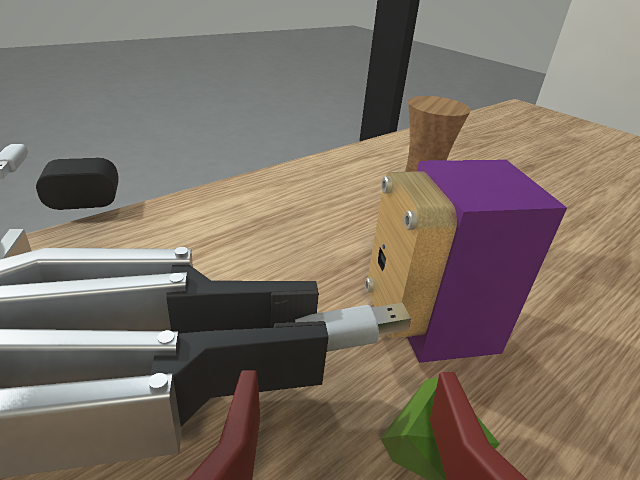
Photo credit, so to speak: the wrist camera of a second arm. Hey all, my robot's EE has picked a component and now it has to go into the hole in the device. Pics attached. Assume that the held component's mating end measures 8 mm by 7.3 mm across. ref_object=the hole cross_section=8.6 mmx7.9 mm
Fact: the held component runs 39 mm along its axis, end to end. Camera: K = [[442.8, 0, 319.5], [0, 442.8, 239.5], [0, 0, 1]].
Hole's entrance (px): (381, 259)
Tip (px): (406, 317)
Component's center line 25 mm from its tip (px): (337, 329)
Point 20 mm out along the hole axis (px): (334, 262)
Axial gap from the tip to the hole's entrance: 1.5 mm
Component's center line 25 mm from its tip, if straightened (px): (337, 323)
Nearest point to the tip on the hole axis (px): (378, 260)
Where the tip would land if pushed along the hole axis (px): (410, 317)

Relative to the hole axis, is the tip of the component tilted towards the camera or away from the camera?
Towards

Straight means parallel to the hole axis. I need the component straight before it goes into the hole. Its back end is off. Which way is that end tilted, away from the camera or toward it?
Away from the camera.

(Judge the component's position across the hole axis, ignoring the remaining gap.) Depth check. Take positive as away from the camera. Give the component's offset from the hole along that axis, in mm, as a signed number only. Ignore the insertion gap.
-25.0

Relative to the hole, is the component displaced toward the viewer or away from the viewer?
Toward the viewer

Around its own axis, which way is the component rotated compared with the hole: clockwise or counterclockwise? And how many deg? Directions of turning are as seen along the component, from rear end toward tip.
0°
